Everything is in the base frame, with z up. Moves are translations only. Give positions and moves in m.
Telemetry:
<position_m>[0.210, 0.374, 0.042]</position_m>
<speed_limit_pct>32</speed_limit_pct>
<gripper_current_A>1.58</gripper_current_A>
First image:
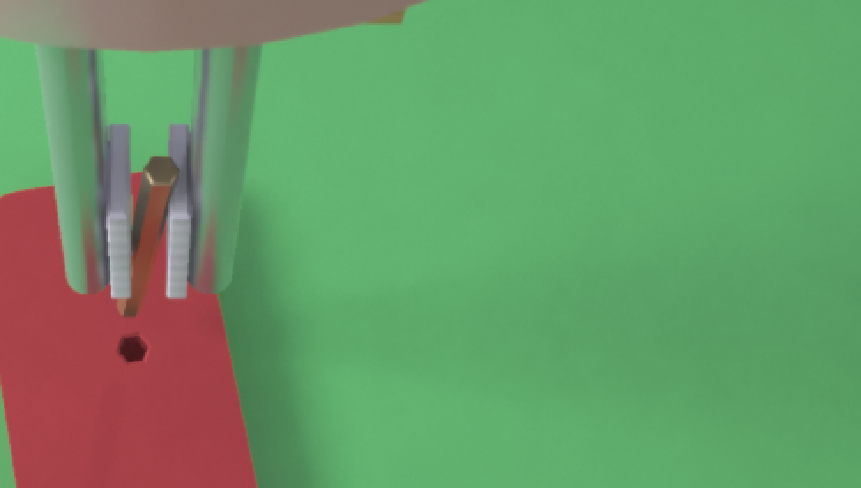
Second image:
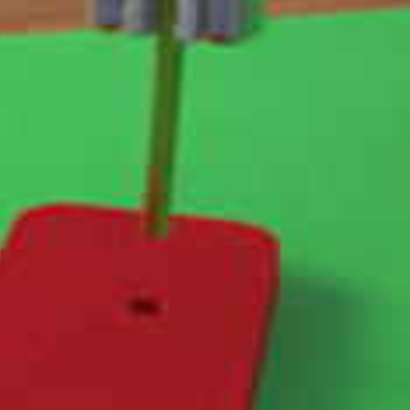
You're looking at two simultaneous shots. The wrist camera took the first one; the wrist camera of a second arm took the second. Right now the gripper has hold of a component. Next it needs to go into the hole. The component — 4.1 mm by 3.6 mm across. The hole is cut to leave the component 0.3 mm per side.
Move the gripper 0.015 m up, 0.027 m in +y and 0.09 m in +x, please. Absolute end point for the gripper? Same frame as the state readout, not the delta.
[0.300, 0.401, 0.057]
